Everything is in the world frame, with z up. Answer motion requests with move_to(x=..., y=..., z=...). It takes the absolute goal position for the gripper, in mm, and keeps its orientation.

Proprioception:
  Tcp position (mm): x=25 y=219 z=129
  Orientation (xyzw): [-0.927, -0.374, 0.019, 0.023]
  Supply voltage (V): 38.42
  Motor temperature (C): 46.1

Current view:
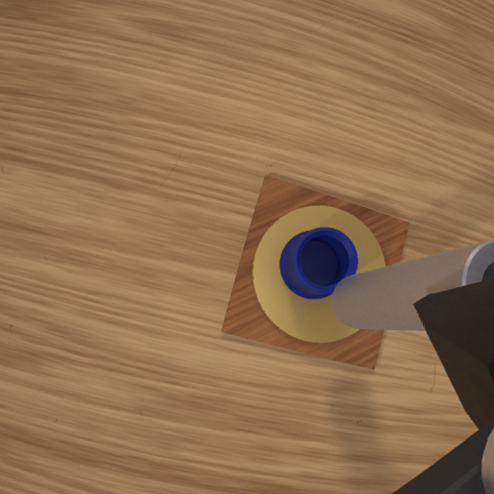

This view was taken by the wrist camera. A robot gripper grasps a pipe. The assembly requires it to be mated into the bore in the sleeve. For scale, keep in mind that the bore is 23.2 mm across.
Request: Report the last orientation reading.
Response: [-0.927, -0.374, 0.019, 0.023]
